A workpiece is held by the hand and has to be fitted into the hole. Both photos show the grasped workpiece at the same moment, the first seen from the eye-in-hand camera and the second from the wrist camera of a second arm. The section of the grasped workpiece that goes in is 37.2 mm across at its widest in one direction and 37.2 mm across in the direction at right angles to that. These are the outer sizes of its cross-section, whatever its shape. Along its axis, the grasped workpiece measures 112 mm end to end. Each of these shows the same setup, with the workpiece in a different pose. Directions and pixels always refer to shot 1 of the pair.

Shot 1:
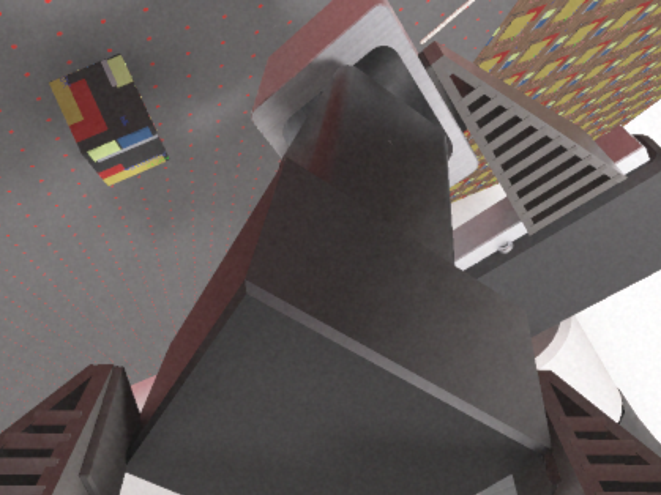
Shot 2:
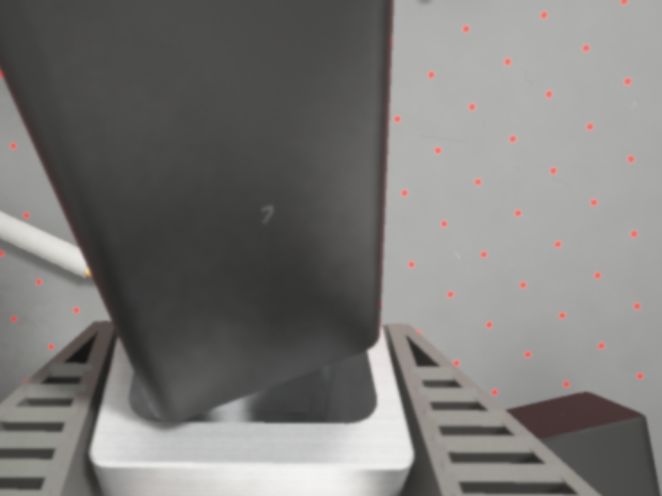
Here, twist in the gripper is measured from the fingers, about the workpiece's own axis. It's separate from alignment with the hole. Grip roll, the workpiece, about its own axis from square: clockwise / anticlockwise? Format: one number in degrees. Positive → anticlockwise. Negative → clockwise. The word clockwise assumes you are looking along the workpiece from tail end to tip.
-31
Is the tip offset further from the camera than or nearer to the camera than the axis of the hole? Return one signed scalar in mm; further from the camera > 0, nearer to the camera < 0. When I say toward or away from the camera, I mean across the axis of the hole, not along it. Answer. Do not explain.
1.0
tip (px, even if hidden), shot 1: (361, 152)

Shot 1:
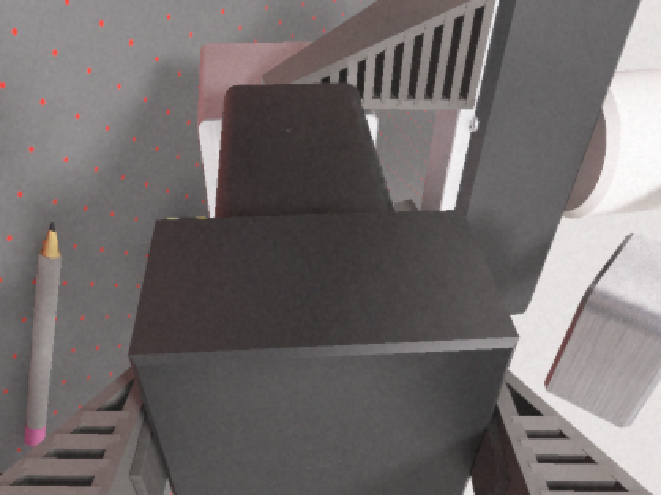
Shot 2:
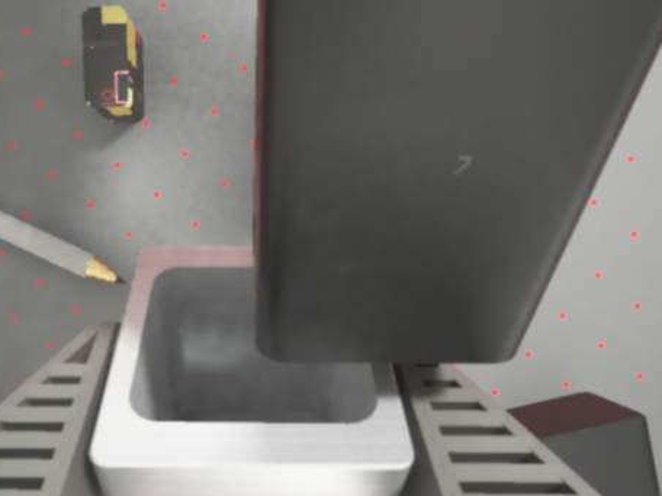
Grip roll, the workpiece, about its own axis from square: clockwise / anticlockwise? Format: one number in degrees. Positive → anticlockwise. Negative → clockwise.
0
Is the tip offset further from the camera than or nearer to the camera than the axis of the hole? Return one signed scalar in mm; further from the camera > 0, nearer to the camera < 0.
-18.3
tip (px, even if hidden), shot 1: (293, 148)

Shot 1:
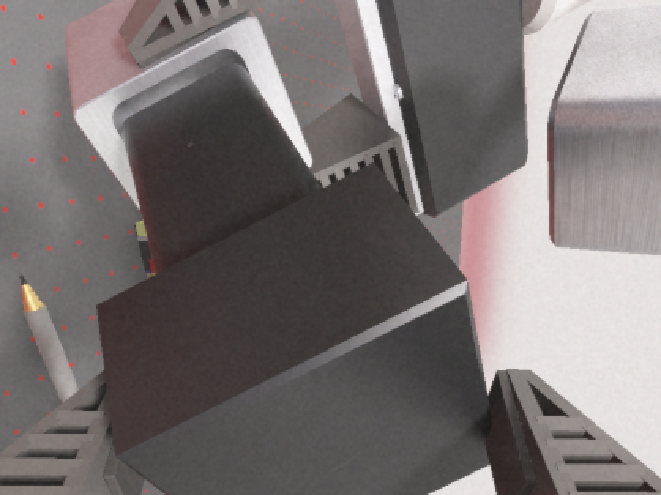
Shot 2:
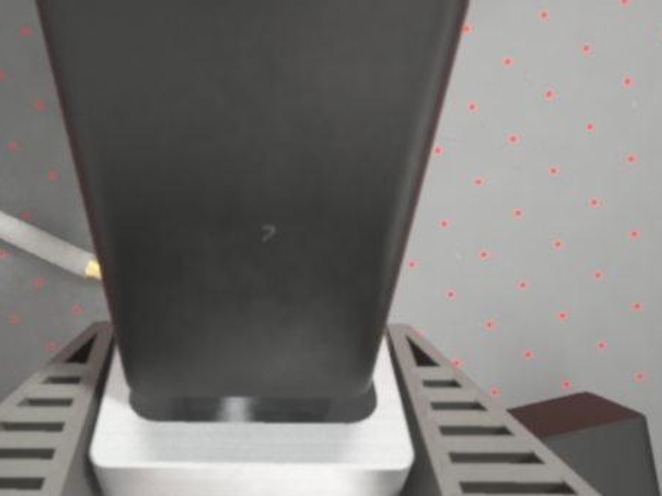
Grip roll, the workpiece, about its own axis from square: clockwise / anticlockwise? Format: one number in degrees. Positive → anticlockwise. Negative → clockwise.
20
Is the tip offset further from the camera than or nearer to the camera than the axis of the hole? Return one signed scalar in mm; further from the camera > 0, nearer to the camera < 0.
0.8
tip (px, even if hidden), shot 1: (209, 149)
